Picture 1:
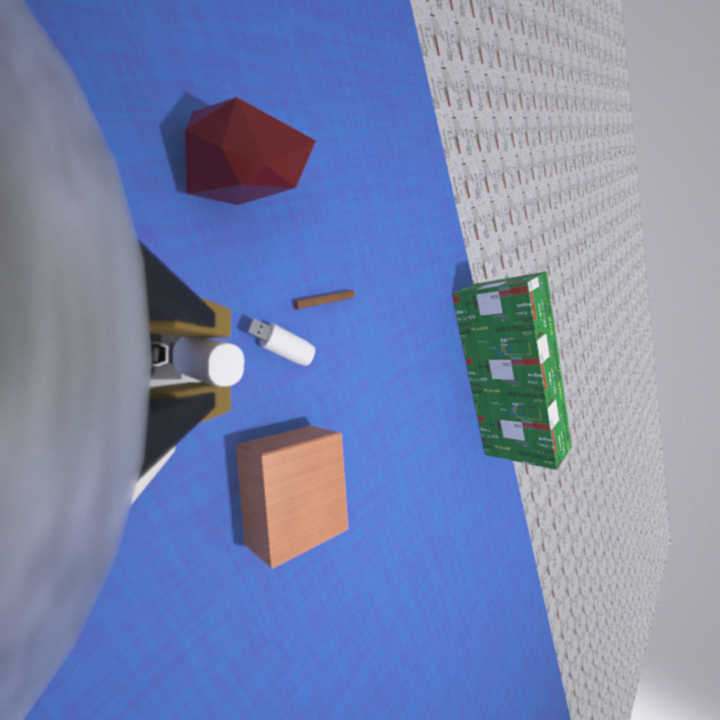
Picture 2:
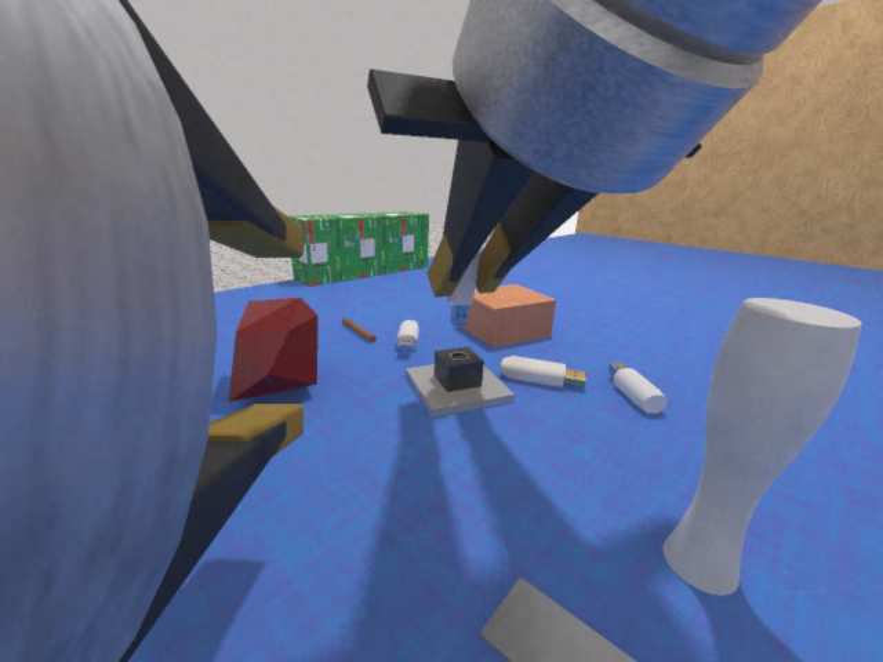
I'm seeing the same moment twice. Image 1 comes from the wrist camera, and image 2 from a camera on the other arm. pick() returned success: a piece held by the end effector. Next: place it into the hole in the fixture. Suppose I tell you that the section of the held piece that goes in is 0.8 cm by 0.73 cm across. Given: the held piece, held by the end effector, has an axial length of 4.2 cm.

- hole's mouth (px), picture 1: [155, 354]
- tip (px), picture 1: [178, 352]
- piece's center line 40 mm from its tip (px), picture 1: [223, 364]
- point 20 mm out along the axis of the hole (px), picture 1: [169, 353]
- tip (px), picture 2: [457, 323]
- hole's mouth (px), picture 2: [458, 355]
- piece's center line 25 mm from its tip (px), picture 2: [462, 279]
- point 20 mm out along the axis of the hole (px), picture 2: [460, 322]
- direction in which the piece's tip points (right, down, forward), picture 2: [-0.11, 0.95, 0.28]
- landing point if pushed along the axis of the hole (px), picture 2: [455, 353]
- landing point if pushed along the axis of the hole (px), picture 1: [166, 353]
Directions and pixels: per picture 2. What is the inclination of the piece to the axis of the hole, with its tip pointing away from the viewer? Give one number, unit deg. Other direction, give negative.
-6
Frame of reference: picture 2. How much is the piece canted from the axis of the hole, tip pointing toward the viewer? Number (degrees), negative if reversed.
6
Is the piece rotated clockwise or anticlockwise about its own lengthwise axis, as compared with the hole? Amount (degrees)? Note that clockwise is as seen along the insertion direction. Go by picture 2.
anticlockwise, 2°
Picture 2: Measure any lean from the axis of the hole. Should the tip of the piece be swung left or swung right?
It should be swung right.
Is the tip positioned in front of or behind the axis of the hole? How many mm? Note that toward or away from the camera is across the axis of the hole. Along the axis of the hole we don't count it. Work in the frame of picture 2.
behind, 3 mm
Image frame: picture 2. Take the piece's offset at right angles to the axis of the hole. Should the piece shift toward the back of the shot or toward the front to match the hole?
Toward the front
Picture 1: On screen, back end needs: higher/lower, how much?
Higher, 6°
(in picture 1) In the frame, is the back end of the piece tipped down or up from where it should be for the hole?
down
